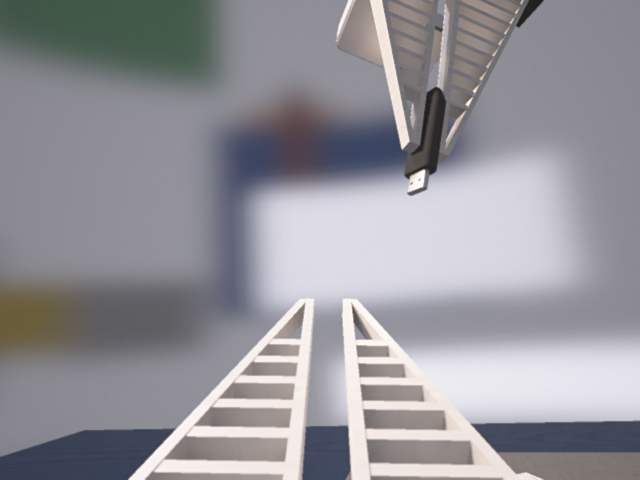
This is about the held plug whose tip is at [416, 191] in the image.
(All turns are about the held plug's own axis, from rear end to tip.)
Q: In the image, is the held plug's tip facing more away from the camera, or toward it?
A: toward
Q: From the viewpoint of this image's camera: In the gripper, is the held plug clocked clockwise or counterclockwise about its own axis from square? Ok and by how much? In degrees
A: clockwise, 17 degrees
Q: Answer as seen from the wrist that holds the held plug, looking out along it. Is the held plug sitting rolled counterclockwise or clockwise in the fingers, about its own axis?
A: counterclockwise
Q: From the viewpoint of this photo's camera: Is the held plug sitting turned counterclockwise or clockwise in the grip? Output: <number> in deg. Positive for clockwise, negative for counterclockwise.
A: 17
